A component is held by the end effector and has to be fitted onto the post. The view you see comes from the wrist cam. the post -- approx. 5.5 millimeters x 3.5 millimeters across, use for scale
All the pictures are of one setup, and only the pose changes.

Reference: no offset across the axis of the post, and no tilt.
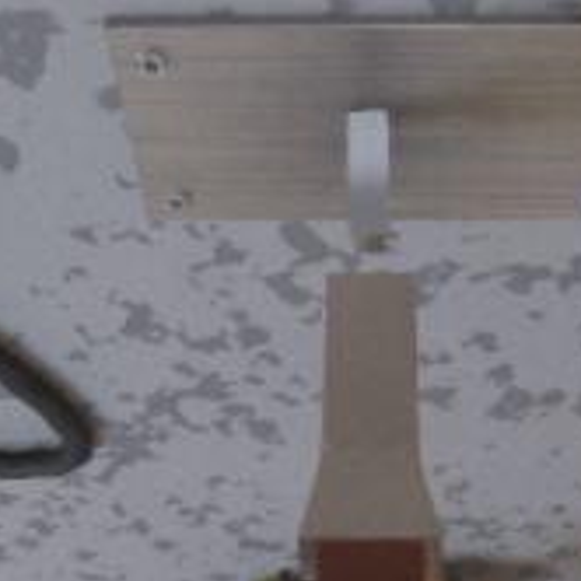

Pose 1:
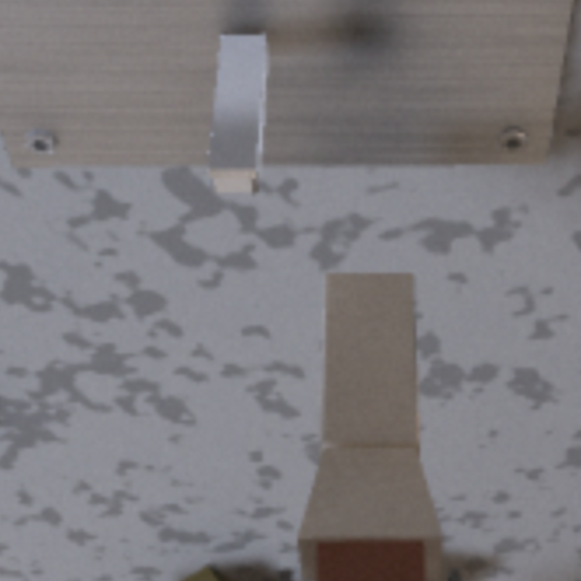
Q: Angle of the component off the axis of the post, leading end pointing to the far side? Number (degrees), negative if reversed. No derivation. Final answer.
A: 0.0
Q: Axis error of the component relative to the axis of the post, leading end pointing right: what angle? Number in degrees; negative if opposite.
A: 0.0
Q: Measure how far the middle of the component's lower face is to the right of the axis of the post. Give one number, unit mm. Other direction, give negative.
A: 16.6
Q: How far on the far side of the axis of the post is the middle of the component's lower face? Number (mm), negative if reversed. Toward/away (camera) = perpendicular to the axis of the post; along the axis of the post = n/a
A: 18.4
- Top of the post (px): (232, 185)
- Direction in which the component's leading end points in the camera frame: [-0.01, -0.81, 0.58]

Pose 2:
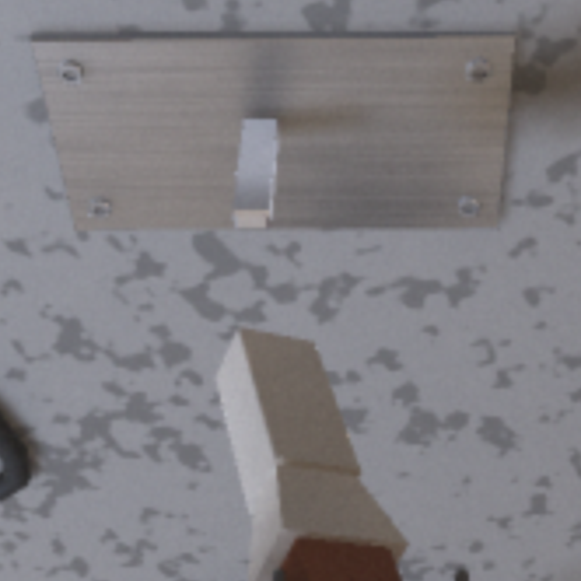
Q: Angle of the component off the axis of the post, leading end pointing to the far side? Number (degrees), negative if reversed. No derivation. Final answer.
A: 7.9
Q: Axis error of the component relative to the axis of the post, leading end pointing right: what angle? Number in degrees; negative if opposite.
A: -13.5
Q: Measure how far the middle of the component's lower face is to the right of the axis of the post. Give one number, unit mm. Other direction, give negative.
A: 3.7
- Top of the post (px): (251, 221)
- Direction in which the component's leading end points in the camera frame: [-0.26, -0.62, 0.74]

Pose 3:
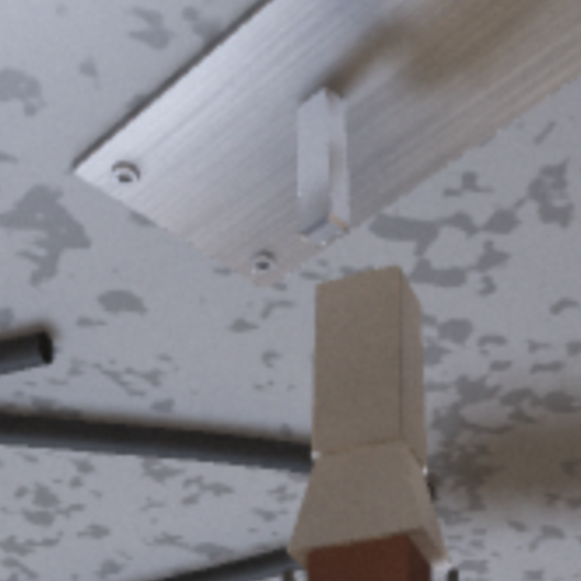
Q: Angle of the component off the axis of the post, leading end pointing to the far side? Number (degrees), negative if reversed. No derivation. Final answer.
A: -1.2
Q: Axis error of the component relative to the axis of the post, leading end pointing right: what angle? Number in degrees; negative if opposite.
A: 2.3
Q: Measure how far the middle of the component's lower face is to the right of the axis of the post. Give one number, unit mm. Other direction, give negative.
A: 5.2
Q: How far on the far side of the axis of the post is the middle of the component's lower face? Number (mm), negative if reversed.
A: 6.7
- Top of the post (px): (324, 233)
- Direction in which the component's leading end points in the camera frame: [-0.01, -0.81, 0.58]

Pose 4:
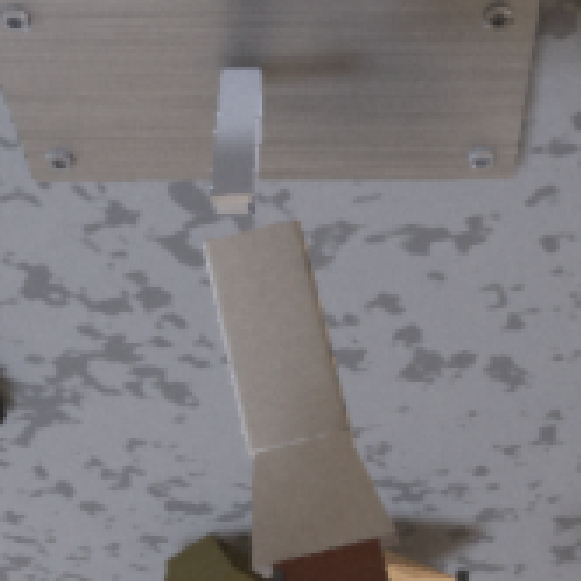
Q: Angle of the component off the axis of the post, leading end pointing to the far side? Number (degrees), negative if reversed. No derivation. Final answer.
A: -15.5
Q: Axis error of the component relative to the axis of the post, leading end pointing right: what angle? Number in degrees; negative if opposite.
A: -15.5
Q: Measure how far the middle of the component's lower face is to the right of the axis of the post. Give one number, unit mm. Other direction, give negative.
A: 3.1
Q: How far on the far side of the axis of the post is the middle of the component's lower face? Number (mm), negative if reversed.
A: -10.5
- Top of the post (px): (232, 208)
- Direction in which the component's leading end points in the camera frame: [-0.24, -0.93, 0.27]
